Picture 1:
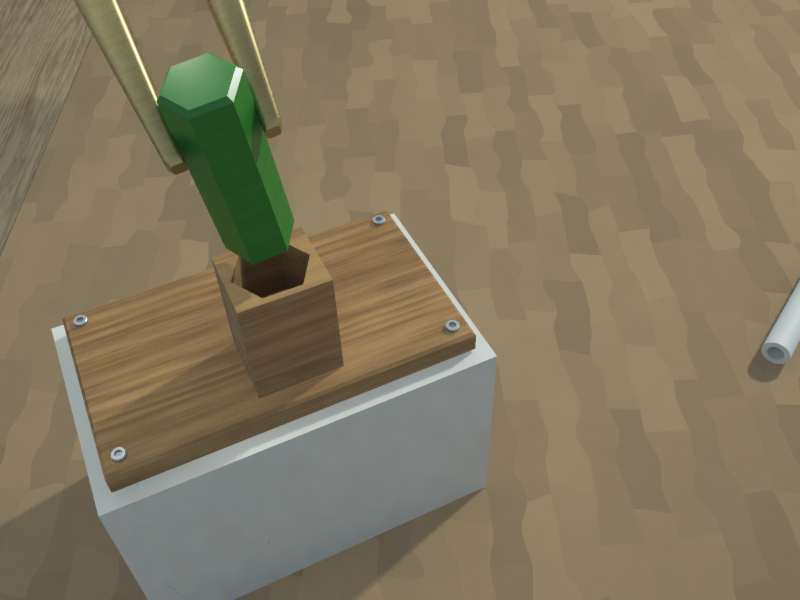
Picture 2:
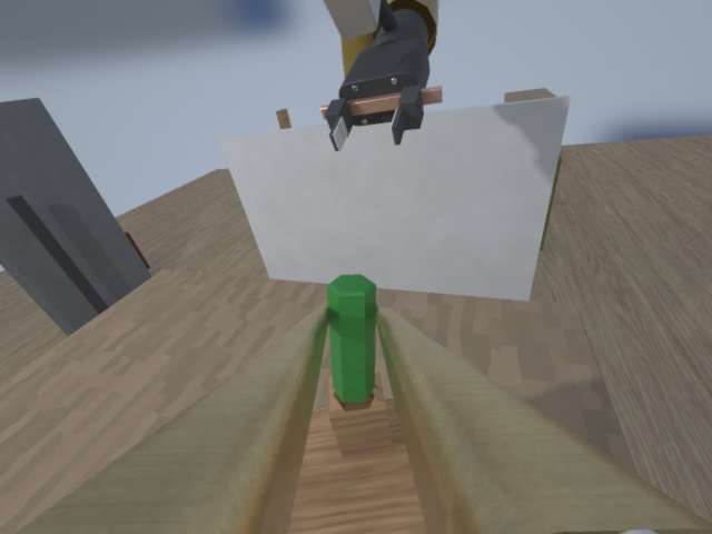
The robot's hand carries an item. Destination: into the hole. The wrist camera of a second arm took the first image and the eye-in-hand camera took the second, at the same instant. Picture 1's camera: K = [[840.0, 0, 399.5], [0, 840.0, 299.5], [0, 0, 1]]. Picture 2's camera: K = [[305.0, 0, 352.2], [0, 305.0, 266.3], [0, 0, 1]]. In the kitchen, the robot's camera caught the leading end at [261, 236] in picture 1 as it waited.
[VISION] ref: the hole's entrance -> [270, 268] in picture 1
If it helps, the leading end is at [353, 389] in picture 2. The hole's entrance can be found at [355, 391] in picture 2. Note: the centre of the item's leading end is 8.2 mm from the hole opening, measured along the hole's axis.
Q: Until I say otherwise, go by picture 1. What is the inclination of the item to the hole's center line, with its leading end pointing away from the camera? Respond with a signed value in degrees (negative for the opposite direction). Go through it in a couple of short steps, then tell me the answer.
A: If it were straight, the item would be seen about 48° from end-on
It's seen about 39° from end-on
Its upper end leans 48 - 39 = 9° closer to the camera, so its leading end points farther from the camera
Final answer: 9
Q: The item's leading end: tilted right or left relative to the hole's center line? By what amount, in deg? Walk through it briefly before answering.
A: Leading end at [261, 236]
50 mm back along its center line: [207, 103]
If it were straight, that would be at [228, 75]
The difference has a component of 25.4 px left
At about 4.5 px/mm, that's 25.4 / 4.5 = 5.6 mm
Its upper end leans asin(5.6 / 50) = 6° that way, so its leading end points right
Final answer: Right, 6°
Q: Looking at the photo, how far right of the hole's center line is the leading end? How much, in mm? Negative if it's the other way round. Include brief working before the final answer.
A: Leading end at [261, 236], hole at [270, 268]
Gap along the axis ≈ 8.2 mm
Pushed straight in, it lands at [265, 258]
Its miss has a component of 3.0 px left
Scale that way ≈ 3.64 px/mm
Offset = 3.0 / 3.64 = 0.8 mm
Final answer: -0.8
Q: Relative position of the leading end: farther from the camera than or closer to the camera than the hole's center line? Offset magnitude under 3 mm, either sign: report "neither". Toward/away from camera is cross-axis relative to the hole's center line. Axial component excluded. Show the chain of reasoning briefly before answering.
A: Picture 1: leading end at [261, 236], hole at [270, 268]
Picture 2: leading end at [353, 389], hole at [355, 391]
Let g be the gap along the axis, d the offset away from picture 1's camera, and s the offset to the right in picture 1
s ≈ -0.8 mm
In picture 1 it looks 8.8 mm out along the axis: 0.72 g + 0.69 d = 8.8
In picture 2 it looks 1.3 mm out along the axis: 0.58 g - 0.77 d + 0.26 s = 1.3
Solving: g = 8.2 mm, d = 4.2 mm
Final answer: Farther
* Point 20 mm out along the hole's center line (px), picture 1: [259, 213]
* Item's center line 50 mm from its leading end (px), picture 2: [351, 297]
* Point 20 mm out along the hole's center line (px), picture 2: [349, 365]
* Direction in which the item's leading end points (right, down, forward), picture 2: [0.02, 0.91, 0.41]
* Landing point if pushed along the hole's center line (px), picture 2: [356, 399]
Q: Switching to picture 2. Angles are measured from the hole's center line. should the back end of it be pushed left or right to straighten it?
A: left
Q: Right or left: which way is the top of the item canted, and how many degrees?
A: Right, 9 degrees
